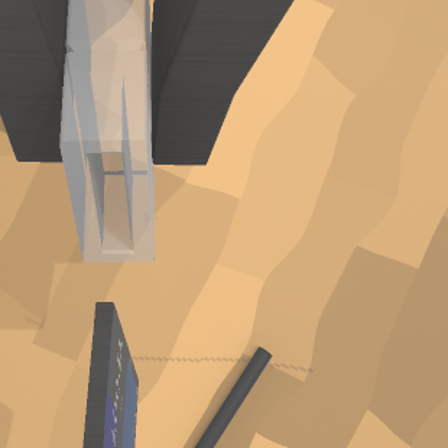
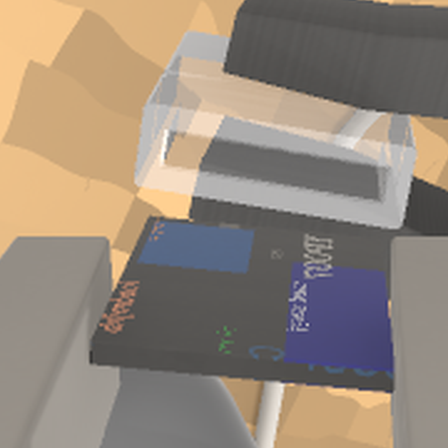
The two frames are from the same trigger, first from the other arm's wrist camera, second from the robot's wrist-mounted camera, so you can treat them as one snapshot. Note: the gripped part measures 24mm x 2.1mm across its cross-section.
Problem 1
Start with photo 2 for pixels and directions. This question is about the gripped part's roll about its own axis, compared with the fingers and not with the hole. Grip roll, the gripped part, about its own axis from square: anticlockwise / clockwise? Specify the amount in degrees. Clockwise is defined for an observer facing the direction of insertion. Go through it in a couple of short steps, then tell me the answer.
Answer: Across its leading end, its midline runs from (148, 224) to (379, 247)
Square in the fingers, that would run from (148, 236) to (379, 235)
So it's rolled about 6° clockwise
Final answer: clockwise, 6°
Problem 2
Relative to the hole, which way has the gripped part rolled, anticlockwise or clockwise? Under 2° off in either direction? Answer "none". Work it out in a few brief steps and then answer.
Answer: Across its leading end, its midline runs from (148, 224) to (379, 247)
Matched to the hole, that would run from (149, 217) to (377, 255)
So it's rolled about 4° anticlockwise
Final answer: anticlockwise
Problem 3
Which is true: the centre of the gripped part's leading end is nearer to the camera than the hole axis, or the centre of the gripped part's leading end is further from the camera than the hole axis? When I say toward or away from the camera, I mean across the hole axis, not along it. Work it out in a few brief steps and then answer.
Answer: Photo 2: leading end at (264, 236), hole at (275, 167)
Photo 1: leading end at (119, 342), hole at (111, 207)
Let g be the gap along the axis, d the offset away from photo 2's camera, and s the offset to the right in photo 2
s ≈ 0.0 mm
In photo 2 it looks 7.3 mm out along the axis: 0.32 g + 0.95 d = 7.3
In photo 1 it looks 16.2 mm out along the axis: 0.87 g - 0.05 d - 0.49 s = 16.2
Solving: g = 18.7 mm, d = 1.4 mm
Final answer: further
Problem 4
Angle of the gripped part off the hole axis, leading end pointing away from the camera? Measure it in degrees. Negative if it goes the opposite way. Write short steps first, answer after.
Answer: Leading end at (264, 236)
30 mm back along its center line: (244, 357)
If it were straight, that would be at (242, 376)
The difference has a component of 19.1 px nearer to the camera
At about 11.24 px/mm, that's 19.1 / 11.24 = 1.7 mm
Its back end leans asin(1.7 / 30) = 3° that way, so its leading end points further from the camera
Final answer: 3
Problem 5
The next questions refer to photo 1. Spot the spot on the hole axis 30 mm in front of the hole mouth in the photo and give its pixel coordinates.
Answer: (106, 439)
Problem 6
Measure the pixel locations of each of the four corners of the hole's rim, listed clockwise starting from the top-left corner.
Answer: (86, 154), (121, 154), (132, 252), (102, 252)
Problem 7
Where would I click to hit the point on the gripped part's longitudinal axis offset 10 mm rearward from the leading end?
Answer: (112, 427)
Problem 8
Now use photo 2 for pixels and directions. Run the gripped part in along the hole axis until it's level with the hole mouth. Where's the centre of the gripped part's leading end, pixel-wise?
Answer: (273, 177)
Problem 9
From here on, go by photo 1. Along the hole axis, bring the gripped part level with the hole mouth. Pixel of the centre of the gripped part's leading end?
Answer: (120, 207)
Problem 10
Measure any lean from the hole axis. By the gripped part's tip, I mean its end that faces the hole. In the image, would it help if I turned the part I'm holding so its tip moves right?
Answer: No
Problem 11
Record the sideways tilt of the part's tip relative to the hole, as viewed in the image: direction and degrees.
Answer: Right, 3°
